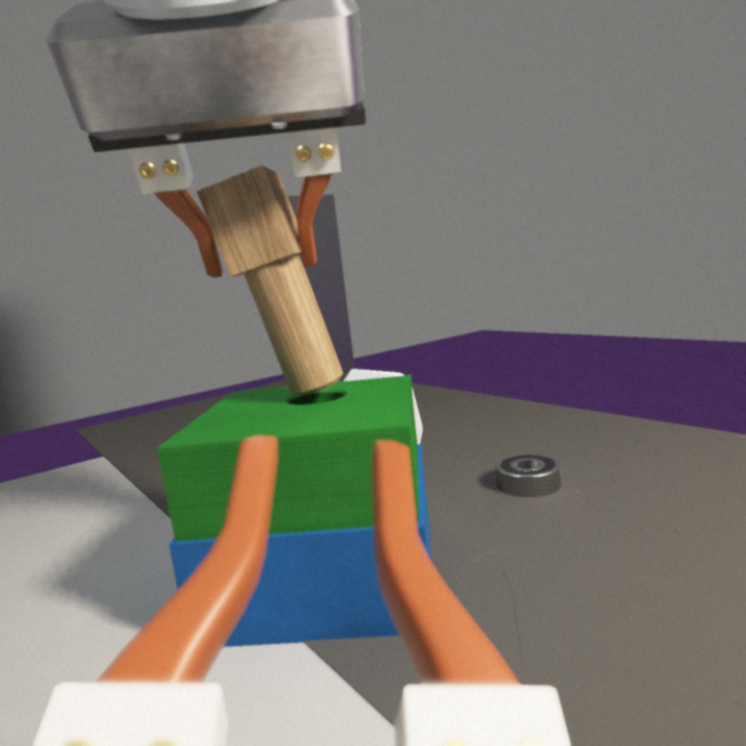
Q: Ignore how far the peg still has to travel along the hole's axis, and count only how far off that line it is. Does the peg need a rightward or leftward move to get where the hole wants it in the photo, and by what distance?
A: Leftward, 1.5 mm
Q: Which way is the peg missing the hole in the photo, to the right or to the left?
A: It's missing it to the right.
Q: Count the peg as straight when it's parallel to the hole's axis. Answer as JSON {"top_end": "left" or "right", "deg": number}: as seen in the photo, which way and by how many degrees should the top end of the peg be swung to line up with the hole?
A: {"top_end": "right", "deg": 13.0}
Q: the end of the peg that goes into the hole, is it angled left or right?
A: right
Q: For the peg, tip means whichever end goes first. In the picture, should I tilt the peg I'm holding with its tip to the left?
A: Yes
